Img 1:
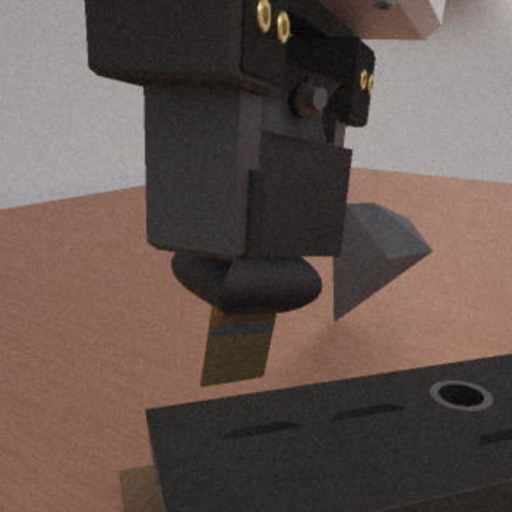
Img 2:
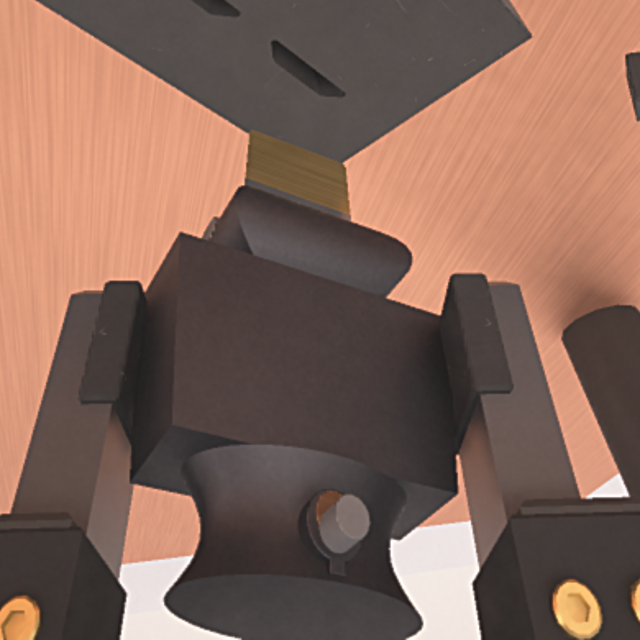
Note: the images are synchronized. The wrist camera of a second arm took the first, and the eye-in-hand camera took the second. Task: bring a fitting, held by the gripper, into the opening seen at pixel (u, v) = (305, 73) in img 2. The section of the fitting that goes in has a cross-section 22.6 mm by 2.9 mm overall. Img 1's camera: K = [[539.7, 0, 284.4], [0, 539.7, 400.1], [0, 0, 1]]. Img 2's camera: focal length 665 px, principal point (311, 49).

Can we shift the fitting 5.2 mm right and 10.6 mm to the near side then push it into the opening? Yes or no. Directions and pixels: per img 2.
No. Swing the fitting's rear end 6° right and 10° to the far side, pivoting on its tip. Roll it 22° clockwise, as seen from its rear end. Then make that move, and push it straight in.
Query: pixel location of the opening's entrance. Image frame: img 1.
(260, 429)
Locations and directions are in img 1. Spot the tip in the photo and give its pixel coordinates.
(230, 380)
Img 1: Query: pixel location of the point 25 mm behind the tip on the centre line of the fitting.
(244, 296)
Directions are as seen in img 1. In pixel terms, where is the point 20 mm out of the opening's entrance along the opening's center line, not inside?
(259, 367)
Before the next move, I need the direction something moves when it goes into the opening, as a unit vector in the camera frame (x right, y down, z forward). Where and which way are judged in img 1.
[-0.01, 0.86, 0.51]
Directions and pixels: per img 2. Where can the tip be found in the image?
(295, 151)
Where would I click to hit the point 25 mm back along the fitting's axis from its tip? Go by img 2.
(296, 244)
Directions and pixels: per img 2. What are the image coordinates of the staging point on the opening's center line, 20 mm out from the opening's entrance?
(320, 144)
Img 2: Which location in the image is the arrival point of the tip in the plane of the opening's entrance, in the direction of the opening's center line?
(288, 111)
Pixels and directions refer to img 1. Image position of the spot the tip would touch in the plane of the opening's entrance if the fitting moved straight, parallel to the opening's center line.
(231, 414)
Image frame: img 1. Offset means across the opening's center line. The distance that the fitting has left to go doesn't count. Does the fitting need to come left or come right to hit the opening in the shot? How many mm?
Right, 8.2 mm
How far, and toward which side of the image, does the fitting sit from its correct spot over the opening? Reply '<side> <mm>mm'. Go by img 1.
left 8.2mm
